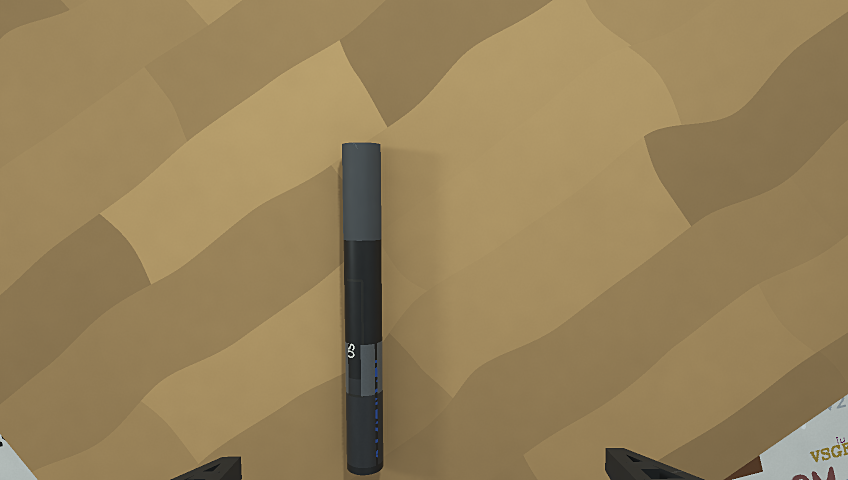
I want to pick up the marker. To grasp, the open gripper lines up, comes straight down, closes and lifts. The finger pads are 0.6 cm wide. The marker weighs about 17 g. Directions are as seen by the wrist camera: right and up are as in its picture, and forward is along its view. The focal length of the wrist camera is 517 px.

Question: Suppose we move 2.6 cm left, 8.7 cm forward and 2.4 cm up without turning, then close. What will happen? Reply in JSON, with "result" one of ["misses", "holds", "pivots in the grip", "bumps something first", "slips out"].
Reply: {"result": "holds"}

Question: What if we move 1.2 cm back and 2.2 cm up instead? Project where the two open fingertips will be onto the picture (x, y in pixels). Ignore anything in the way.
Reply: [223, 396] and [623, 388]

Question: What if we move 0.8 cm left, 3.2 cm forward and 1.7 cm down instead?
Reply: [250, 476] and [544, 469]
